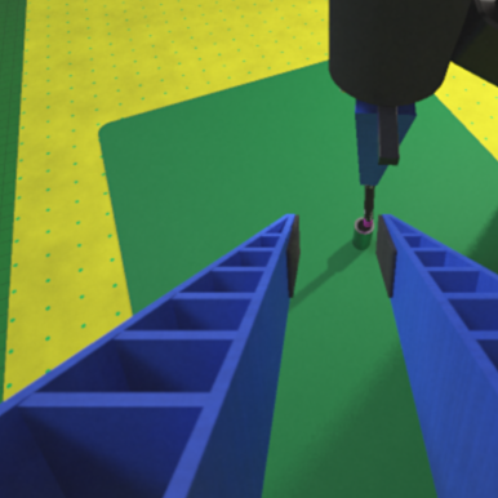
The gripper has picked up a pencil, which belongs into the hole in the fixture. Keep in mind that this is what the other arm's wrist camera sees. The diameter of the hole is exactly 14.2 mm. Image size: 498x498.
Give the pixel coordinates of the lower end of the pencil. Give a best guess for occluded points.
(368, 223)
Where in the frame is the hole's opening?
(364, 225)
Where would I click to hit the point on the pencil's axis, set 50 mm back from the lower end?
(369, 194)
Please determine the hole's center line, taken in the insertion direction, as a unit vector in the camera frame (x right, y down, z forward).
[0.00, 0.50, 0.87]
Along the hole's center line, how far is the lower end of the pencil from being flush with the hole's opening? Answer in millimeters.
3 mm
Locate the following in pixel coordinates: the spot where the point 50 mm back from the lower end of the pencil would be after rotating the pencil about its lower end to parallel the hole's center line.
(374, 192)
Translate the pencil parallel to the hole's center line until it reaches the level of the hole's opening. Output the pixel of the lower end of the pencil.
(367, 225)
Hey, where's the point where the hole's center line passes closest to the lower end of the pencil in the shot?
(364, 223)
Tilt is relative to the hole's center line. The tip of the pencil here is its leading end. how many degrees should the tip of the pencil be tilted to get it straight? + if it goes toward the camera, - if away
+3°
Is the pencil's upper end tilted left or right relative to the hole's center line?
Left
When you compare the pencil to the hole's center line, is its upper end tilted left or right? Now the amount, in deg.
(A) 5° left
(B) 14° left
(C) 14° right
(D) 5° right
A
